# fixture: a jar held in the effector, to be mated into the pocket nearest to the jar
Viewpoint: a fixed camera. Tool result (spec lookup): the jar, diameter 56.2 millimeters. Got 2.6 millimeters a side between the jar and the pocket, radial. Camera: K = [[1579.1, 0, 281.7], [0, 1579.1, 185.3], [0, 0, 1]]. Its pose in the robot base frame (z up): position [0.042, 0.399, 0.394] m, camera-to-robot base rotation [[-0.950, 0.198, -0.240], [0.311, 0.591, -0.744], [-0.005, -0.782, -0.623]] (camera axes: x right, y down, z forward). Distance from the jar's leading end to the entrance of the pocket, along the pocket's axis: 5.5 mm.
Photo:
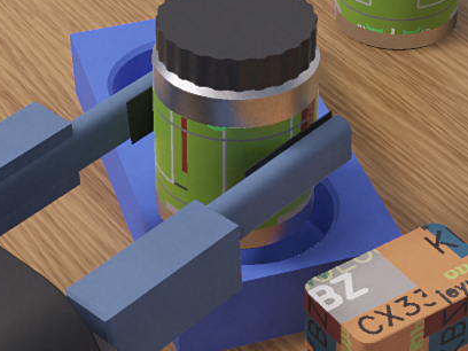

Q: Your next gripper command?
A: Shift the jar 5.6 mm right and 5.8 mm to the far side. Then guide it straight in.

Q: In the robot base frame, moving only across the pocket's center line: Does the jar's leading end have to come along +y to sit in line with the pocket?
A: no

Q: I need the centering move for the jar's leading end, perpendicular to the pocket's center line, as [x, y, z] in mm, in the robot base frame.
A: [-6.9, -4.0, 0.0]

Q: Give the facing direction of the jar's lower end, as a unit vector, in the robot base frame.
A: [0.04, 0.02, -1.00]
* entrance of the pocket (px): (250, 205)
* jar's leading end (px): (234, 204)
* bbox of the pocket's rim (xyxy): [166, 154, 334, 260]
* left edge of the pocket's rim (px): (165, 207)
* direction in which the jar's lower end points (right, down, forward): [-0.03, 0.80, 0.60]
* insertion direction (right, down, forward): [0.01, 0.78, 0.62]
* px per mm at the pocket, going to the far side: 1.7
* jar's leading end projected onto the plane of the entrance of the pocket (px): (235, 215)
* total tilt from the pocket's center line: 3 degrees
